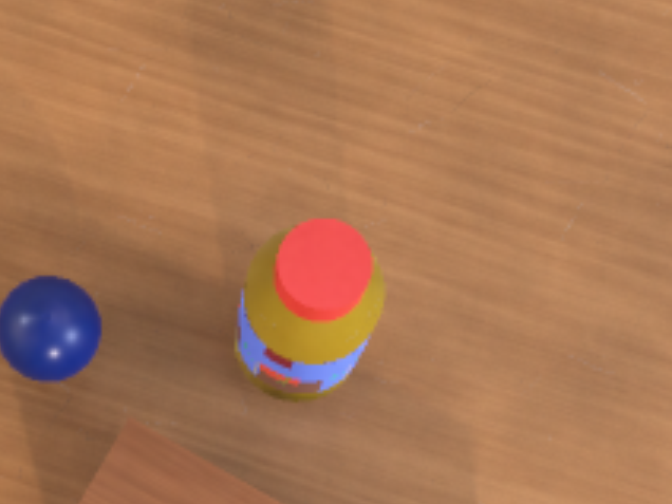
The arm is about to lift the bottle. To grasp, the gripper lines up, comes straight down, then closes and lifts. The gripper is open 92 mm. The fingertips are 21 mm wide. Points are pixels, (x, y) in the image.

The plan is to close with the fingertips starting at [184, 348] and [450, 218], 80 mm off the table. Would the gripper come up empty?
No.
